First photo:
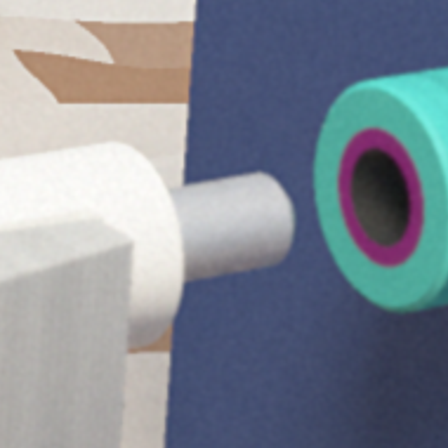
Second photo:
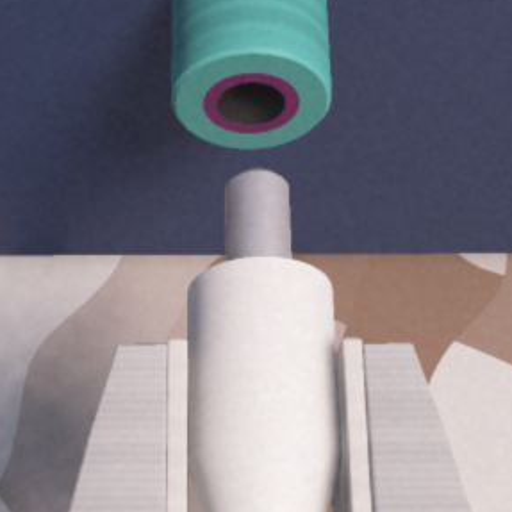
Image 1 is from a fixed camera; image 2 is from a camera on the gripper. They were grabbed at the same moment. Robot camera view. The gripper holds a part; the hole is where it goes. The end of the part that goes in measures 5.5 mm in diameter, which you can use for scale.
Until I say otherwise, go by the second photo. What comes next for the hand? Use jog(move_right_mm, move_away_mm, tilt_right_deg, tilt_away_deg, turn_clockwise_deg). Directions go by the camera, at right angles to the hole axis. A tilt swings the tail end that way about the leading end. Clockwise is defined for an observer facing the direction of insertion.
jog(-0.3, 0.0, 0, 0, 0)
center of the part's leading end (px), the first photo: (275, 217)
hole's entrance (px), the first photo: (380, 197)
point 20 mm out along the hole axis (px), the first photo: (109, 246)
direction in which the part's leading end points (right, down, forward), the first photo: [0.82, -0.08, 0.56]
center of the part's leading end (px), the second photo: (256, 181)
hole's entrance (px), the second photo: (251, 104)
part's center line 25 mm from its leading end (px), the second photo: (263, 452)
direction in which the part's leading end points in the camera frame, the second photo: [-0.01, -0.92, 0.39]
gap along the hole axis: 8.2 mm
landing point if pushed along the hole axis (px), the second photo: (254, 103)
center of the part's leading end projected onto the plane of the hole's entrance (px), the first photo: (383, 197)
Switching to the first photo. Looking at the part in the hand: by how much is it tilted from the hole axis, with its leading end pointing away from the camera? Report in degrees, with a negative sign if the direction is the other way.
0
